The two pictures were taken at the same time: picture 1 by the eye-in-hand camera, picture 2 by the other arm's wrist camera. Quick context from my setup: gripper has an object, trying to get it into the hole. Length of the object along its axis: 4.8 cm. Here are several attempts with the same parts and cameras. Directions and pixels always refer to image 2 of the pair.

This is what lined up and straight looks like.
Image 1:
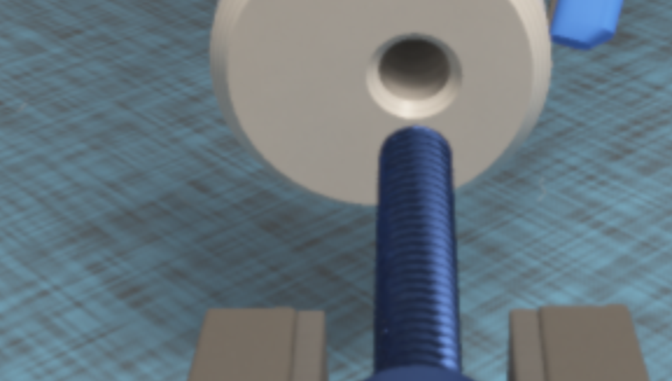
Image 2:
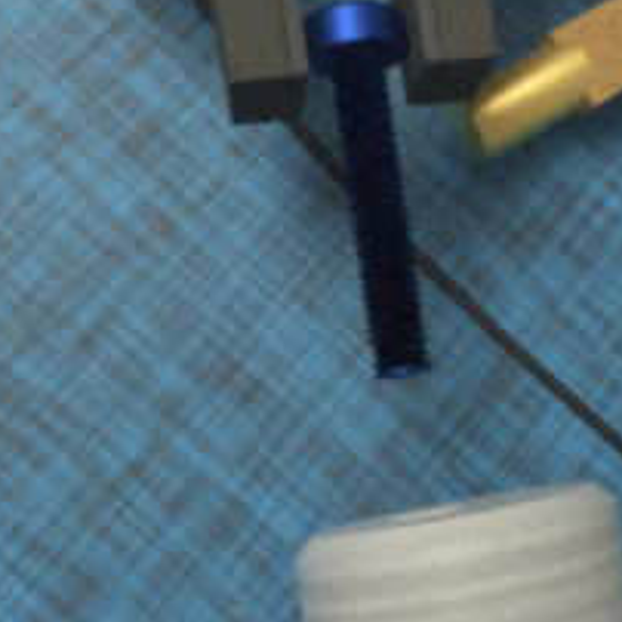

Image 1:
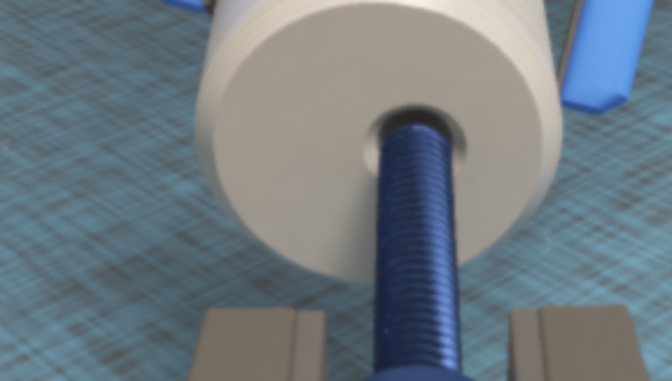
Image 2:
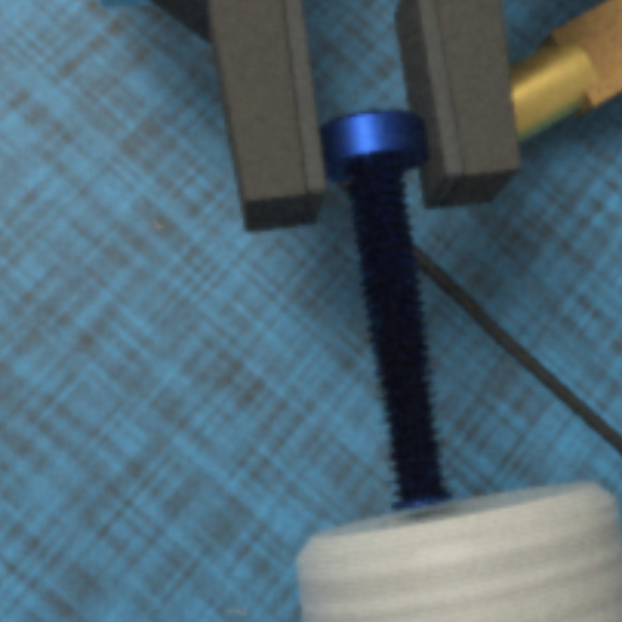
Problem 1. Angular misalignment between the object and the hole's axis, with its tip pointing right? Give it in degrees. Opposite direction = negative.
0
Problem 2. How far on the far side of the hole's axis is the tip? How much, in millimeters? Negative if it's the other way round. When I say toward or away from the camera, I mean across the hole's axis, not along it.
0.1
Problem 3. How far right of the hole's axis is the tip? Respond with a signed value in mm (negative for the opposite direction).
0.0
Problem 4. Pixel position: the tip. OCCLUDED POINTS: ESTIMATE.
(422, 504)
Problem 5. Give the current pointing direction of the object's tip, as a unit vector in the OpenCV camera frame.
[0.17, 0.94, -0.30]

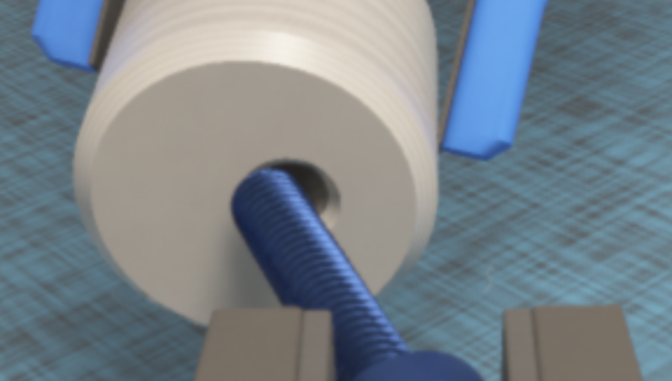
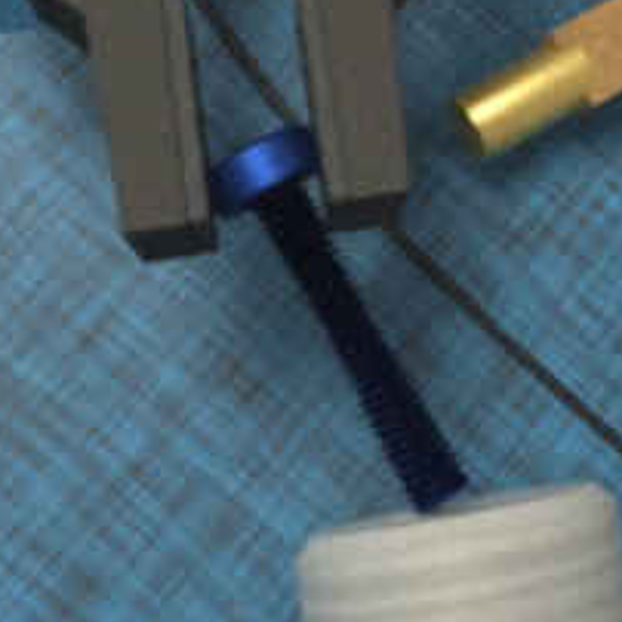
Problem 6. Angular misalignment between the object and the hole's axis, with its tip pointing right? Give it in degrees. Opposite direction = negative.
21
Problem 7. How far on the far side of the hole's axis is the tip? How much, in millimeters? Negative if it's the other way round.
-0.8
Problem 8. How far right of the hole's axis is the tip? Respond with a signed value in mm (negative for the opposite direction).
2.6
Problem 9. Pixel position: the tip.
(443, 497)
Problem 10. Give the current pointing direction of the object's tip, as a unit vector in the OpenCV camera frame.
[0.50, 0.86, -0.12]
